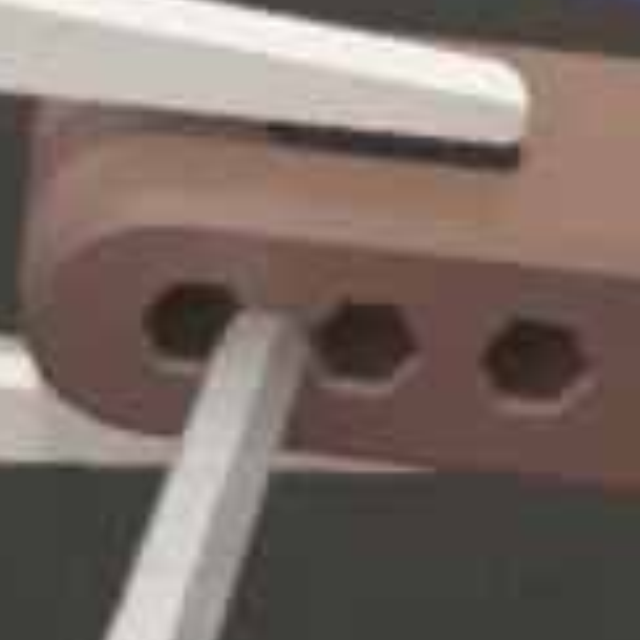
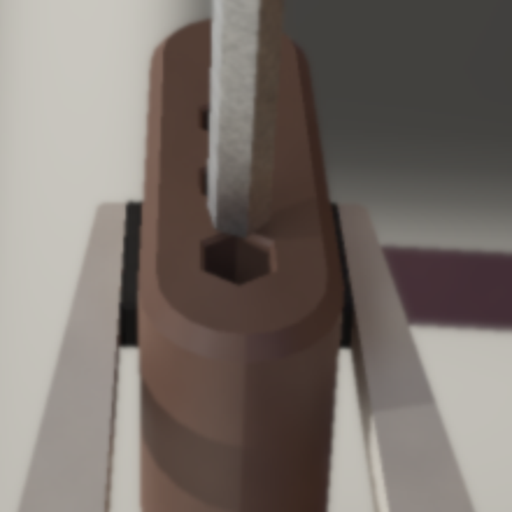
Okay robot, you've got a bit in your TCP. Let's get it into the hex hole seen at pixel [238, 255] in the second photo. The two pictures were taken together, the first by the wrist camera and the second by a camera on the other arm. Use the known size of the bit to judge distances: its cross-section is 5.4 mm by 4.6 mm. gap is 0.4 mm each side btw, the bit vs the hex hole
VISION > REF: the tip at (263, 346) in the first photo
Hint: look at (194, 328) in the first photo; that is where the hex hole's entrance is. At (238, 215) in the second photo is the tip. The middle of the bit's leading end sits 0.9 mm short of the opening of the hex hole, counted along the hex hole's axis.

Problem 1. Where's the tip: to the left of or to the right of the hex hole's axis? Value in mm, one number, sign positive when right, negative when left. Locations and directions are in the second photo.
-0.1
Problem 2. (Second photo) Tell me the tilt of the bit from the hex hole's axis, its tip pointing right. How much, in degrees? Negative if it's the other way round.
-1
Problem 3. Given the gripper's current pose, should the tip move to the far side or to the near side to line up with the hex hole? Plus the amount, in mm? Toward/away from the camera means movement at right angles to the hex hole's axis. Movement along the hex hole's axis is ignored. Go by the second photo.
Near side, 3.9 mm
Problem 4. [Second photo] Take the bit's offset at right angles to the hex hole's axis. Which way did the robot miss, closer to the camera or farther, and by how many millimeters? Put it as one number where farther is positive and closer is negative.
+3.9 mm
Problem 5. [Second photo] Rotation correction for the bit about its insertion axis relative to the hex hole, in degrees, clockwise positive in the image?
+13
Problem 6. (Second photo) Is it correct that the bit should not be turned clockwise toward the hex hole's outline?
No
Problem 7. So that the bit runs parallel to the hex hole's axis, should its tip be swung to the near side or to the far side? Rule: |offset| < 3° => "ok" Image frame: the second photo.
Near side
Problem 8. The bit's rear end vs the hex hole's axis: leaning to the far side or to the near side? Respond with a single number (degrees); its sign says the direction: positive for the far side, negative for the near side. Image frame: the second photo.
-11
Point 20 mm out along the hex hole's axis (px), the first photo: (199, 524)
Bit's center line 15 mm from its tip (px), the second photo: (244, 86)
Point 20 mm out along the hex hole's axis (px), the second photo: (244, 43)
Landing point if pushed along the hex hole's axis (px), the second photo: (238, 223)
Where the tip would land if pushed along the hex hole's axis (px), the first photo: (262, 338)
